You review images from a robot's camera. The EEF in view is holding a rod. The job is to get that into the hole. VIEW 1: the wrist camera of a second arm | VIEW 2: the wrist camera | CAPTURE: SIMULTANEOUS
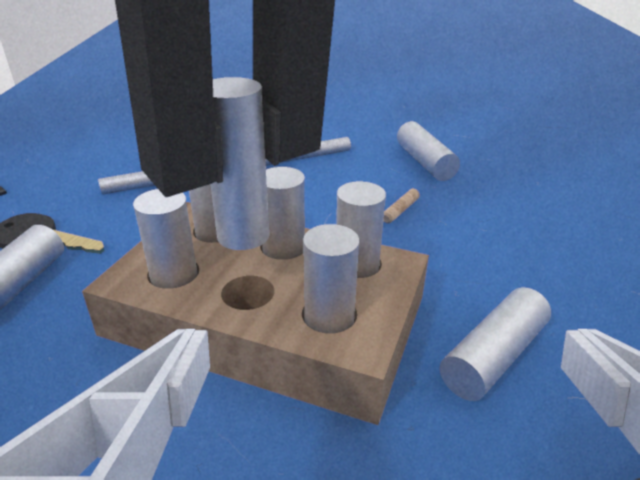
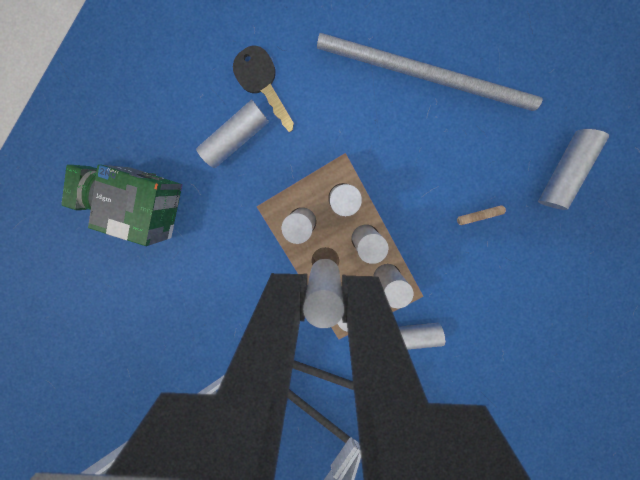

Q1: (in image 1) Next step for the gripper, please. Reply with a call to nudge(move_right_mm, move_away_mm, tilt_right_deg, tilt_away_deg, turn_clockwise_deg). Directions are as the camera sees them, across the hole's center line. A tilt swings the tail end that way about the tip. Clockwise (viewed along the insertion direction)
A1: nudge(-0.2, 0.3, 0, 0, 0)
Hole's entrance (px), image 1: (247, 292)
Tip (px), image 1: (243, 235)
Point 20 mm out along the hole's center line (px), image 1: (243, 239)
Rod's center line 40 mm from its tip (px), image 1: (231, 101)
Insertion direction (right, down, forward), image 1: [-0.02, 0.82, 0.57]
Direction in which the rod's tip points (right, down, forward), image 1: [-0.02, 0.82, 0.57]
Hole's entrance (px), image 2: (325, 260)
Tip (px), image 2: (325, 272)
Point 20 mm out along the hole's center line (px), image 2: (325, 270)
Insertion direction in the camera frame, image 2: [0.03, -0.19, 0.98]
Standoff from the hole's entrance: 22 mm
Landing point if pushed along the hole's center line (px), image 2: (325, 261)
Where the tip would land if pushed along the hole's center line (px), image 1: (248, 292)
